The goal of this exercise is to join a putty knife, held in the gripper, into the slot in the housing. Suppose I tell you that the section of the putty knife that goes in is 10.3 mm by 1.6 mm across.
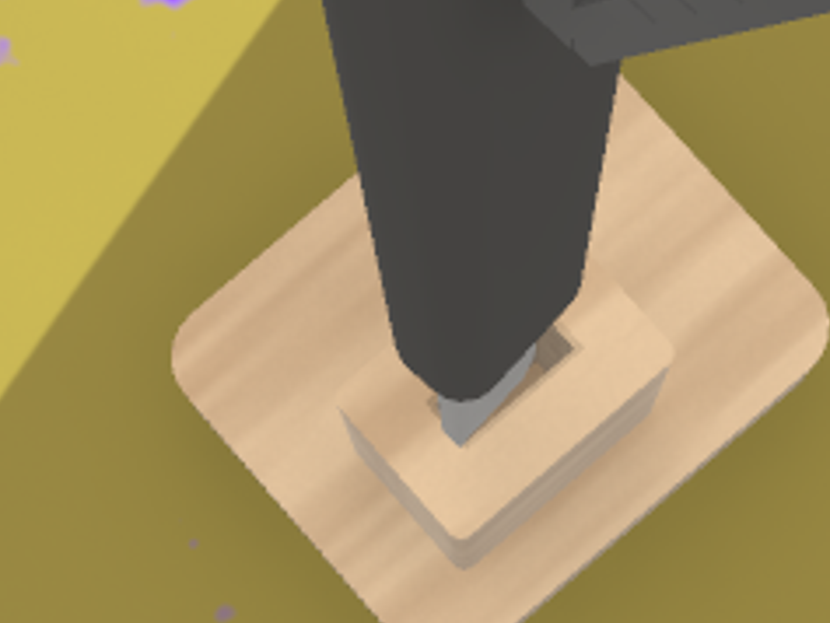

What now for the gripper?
Roll the putty knife 7° clockwise, as seen from its top. Shift the putty knife 1.5 mm right and 3.8 mm up in the image. Then push it straight in.
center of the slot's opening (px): (504, 375)
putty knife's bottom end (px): (488, 409)
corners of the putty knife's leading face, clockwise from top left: (517, 372), (523, 377), (459, 447), (453, 441)
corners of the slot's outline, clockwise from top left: (434, 402), (541, 310), (574, 347), (466, 440)
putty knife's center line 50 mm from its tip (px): (488, 278)
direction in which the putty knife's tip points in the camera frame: [0.04, 0.09, 0.99]
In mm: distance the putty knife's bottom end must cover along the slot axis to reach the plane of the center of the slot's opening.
Can't tell exactly from nearly end-on: about 0 to 10 mm. A side view would settle it.
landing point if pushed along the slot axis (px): (488, 415)
